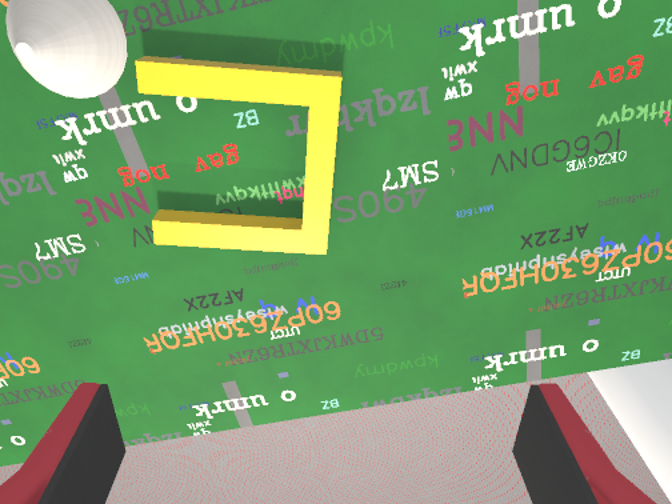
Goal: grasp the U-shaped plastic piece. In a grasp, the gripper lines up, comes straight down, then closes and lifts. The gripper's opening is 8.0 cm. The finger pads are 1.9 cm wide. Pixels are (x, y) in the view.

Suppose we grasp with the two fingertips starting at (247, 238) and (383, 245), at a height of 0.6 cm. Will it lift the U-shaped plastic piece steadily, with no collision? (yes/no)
no
